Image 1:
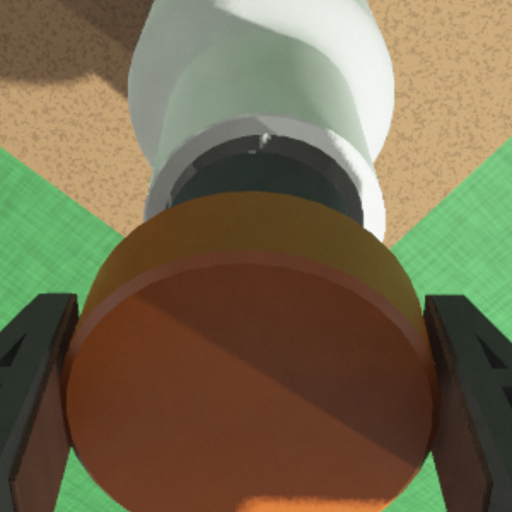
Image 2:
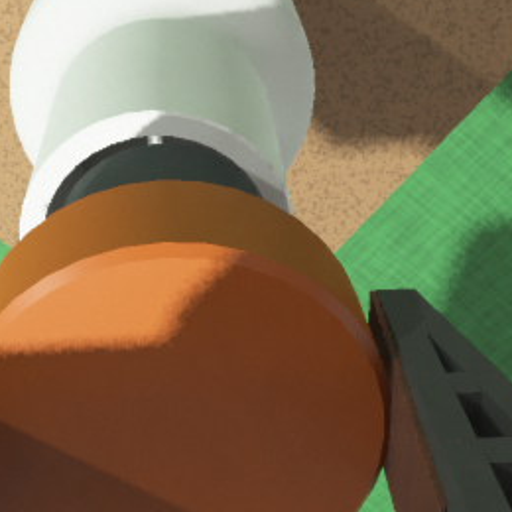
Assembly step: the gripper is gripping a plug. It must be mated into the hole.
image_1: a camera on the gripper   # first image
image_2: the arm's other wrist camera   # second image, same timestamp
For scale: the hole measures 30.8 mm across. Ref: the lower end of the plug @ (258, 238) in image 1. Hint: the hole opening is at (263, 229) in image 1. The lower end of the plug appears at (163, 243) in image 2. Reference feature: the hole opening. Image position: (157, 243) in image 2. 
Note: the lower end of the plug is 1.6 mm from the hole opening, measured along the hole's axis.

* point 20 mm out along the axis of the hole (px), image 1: (265, 297)
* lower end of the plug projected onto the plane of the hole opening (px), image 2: (163, 238)
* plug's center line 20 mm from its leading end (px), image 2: (167, 321)
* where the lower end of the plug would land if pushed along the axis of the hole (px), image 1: (258, 233)

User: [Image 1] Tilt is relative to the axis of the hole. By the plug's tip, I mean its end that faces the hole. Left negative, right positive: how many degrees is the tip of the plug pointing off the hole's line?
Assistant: 2°

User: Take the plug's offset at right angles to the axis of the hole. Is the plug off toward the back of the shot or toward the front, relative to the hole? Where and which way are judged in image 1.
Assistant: Toward the back

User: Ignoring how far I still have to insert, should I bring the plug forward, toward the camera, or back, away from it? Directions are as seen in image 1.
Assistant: I should bring it forward.

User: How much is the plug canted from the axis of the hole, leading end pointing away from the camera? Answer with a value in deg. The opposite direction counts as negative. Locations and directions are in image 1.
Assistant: 0
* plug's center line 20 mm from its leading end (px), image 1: (254, 310)

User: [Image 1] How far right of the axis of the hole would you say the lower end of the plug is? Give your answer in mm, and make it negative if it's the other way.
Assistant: -1

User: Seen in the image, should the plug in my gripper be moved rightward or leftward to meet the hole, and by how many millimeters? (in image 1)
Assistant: Rightward, 1 mm
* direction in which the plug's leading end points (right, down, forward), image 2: [-0.02, -0.49, 0.87]
